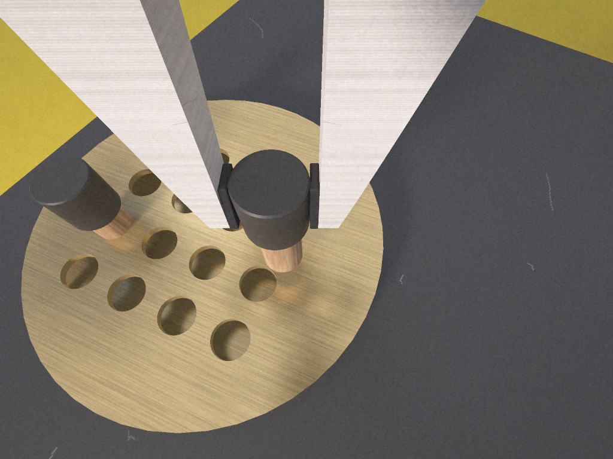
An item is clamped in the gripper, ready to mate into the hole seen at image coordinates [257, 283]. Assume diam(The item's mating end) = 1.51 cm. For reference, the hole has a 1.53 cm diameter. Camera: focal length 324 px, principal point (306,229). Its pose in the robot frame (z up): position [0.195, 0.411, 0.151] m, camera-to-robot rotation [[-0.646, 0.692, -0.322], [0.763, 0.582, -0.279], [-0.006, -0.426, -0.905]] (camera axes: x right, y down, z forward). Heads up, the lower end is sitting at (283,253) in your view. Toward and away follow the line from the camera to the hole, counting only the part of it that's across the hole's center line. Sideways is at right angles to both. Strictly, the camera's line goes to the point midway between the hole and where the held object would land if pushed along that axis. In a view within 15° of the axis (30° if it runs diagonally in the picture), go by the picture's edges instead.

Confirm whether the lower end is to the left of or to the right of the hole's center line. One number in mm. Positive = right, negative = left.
+13.1

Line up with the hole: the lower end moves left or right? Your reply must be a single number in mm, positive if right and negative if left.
-13.1

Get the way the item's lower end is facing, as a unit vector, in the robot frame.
[0.00, 0.00, -1.00]

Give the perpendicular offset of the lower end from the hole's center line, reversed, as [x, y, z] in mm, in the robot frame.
[13.5, -2.8, 0.0]

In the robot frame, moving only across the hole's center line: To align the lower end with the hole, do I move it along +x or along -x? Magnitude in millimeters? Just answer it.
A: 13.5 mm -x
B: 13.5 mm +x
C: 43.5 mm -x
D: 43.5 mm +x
B

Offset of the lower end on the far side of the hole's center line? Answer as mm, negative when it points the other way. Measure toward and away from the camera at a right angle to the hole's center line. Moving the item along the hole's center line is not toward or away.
+4.2

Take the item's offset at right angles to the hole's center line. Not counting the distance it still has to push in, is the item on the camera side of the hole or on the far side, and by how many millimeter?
On the far side, 4.2 mm.
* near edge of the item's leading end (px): (289,271)
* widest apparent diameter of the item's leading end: 39 px
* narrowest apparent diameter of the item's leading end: 36 px
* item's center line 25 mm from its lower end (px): (277,225)
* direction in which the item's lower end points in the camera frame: [0.01, 0.43, 0.90]
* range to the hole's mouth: 13.6 cm
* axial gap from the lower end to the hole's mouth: 11.3 mm
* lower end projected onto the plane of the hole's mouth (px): (285,263)
